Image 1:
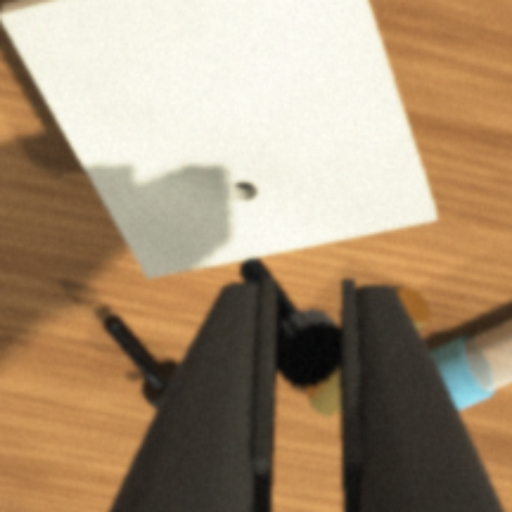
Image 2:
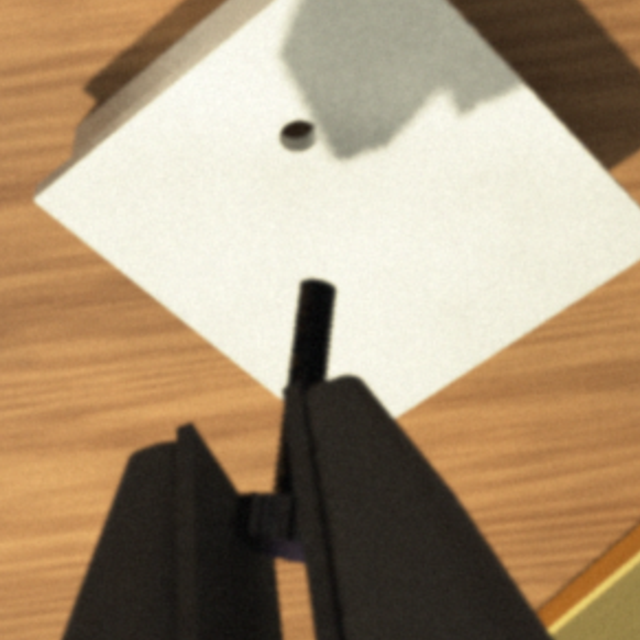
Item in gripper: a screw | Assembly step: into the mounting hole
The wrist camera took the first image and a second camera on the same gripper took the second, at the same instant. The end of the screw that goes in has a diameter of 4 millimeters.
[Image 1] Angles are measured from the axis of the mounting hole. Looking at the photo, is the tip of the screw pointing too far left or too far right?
It's pointing too far left.

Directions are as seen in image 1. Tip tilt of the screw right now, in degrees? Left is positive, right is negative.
+22°

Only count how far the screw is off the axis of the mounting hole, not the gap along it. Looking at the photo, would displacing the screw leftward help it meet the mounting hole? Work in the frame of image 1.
Yes

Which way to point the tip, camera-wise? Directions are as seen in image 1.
Toward the camera.

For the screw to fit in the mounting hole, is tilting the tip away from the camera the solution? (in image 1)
No

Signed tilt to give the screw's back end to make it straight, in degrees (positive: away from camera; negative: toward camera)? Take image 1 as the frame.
+20°

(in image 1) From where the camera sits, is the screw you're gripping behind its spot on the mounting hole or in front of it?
In front

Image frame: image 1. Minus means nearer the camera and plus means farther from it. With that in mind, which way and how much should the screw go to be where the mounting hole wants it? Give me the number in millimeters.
+4 mm

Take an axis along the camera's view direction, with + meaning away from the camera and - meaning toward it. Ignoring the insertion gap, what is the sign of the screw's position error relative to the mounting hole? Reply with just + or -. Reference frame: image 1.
-
